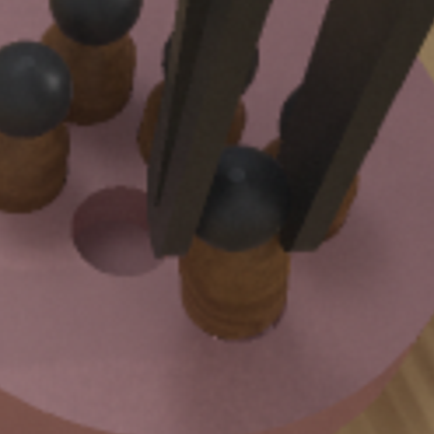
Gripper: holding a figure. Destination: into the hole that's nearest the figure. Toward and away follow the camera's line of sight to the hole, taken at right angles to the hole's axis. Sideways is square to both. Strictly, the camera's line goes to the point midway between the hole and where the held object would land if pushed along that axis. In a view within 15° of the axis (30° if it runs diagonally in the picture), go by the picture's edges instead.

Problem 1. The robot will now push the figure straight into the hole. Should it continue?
Not yet. Swing the figure's upper end 6.9° to the right and 8.5° further from the camera, pivoting on its lower end. Shift the figure 1.9 mm further from the camera. Then push it straight in.
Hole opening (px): [233, 294]
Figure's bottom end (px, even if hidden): [233, 291]
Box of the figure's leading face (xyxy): [184, 246, 283, 336]
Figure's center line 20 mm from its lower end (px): [235, 227]
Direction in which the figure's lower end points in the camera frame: [0.17, 0.31, 0.93]
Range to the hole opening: 22.4 cm
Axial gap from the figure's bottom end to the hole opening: 4.1 mm
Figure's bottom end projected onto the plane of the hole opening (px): [228, 305]
